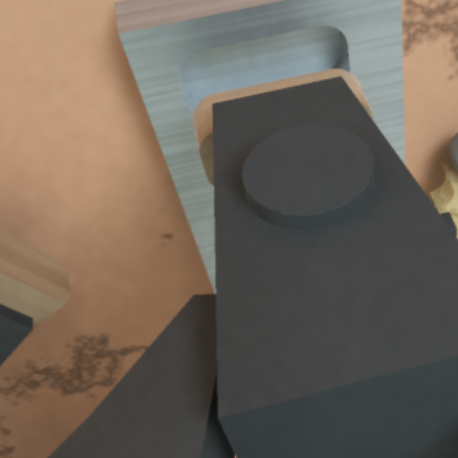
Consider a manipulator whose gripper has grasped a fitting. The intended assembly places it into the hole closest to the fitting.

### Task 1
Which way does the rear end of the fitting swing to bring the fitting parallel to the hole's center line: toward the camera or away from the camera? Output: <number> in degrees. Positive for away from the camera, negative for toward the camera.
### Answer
0

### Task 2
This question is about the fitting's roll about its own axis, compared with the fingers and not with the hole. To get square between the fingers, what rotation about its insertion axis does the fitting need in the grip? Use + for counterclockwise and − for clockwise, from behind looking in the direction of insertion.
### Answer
-3°

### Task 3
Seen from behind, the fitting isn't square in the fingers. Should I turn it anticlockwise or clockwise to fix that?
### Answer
clockwise

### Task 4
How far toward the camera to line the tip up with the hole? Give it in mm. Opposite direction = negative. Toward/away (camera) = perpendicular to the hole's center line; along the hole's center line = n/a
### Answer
0

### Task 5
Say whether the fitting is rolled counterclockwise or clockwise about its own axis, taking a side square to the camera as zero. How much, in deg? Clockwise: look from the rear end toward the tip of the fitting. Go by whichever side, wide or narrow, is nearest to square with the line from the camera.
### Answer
6° clockwise

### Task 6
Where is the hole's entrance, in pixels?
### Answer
(267, 74)

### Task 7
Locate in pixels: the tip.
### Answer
(278, 111)

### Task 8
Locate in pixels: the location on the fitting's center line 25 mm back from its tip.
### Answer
(308, 205)

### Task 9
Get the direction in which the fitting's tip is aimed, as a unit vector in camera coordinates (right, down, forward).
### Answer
[-0.27, -0.78, 0.56]

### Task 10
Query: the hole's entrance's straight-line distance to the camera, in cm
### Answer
14.7 cm

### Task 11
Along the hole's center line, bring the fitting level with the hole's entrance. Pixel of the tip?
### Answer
(266, 75)

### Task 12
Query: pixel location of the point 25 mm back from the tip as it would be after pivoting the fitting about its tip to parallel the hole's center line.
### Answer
(309, 206)
